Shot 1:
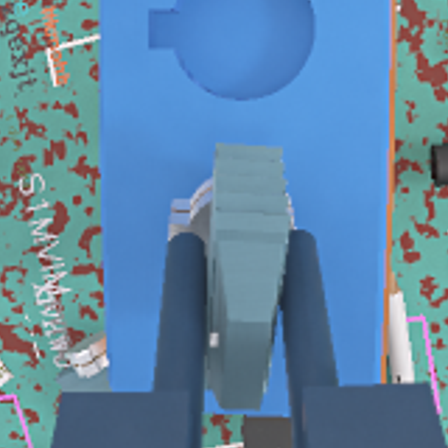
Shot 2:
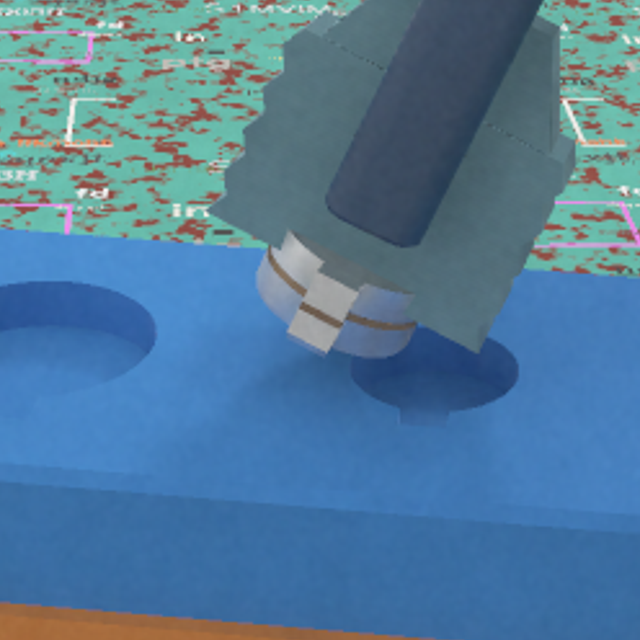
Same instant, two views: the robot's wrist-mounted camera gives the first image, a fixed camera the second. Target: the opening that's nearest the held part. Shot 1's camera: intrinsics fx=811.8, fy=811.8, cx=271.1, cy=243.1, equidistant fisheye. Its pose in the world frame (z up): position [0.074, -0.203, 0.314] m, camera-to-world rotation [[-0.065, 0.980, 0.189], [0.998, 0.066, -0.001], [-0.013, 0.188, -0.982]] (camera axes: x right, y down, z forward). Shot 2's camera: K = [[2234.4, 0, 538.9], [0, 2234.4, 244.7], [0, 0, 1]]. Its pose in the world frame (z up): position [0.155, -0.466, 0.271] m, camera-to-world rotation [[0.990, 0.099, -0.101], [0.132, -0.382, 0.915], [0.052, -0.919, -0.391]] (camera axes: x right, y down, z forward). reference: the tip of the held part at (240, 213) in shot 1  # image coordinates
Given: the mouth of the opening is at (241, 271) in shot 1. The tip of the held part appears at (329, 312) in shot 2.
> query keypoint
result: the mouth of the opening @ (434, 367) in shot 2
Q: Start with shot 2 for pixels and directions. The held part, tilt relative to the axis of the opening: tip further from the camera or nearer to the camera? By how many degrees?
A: 5° nearer
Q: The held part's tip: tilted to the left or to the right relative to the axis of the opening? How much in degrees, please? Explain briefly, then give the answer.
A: Tip at (329, 312)
10 mm back along its center line: (362, 247)
If it were straight, that would be at (330, 243)
The difference has a component of 32.0 px to the right
At about 7.91 px/mm, that's 32.0 / 7.91 = 4.0 mm
Its back end leans asin(4.0 / 10) = 24° that way, so its tip points to the left
Answer: 24° left
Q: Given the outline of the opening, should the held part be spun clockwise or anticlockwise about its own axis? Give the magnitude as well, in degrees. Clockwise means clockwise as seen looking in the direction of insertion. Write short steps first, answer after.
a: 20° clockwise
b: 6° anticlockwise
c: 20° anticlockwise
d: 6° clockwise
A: Across its tip, its midline runs from (260, 276) to (399, 348)
Matched to the opening, that would run from (258, 279) to (400, 345)
So it's rolled about 6° clockwise
Answer: b
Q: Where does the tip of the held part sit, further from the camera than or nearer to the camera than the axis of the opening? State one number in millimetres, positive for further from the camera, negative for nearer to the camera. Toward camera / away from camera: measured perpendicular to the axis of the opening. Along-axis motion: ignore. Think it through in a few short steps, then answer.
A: Shot 2: tip at (329, 312), opening at (434, 367)
Shot 1: tip at (240, 213), opening at (241, 271)
Let g be the gap along the axis, d the offset away from shot 2's camera, and s the offset to the right in shot 2
s ≈ -13.6 mm
In shot 2 it looks 6.7 mm out along the axis: 0.86 g + 0.5 d + 0.01 s = 6.7
In shot 1 it looks -5.9 mm across the axis (right is positive): 0.82 d + 0.58 s = -5.9
Solving: g = 6.5 mm, d = 2.4 mm
Answer: +2.4
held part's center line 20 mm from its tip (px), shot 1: (241, 270)
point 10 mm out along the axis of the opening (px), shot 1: (235, 282)
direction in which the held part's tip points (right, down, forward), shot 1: [-0.05, -0.56, 0.83]
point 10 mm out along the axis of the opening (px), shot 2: (436, 300)
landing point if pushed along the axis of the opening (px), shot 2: (329, 357)
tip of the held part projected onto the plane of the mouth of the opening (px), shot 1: (244, 208)
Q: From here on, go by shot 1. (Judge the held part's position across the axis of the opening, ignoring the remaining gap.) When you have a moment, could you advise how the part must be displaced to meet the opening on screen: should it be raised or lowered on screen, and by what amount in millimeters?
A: Lowered, 13.8 mm
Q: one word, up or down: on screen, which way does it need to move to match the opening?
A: down
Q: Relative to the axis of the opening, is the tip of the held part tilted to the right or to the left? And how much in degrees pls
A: 7° left
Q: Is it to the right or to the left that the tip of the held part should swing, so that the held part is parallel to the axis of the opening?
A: right
